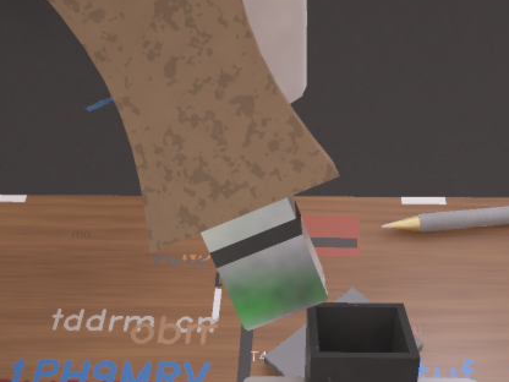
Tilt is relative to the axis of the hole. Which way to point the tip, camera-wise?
Away from the camera.

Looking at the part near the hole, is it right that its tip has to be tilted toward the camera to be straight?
No

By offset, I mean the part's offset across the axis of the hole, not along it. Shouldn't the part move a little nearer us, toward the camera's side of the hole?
No

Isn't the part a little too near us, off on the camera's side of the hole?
Yes

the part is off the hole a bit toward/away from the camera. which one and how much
toward, 1.6 mm

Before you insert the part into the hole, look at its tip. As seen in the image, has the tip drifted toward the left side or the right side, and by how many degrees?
The right side, 24 degrees

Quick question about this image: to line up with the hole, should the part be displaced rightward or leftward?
It should be displaced rightward.

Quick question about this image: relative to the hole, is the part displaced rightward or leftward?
It's displaced leftward.
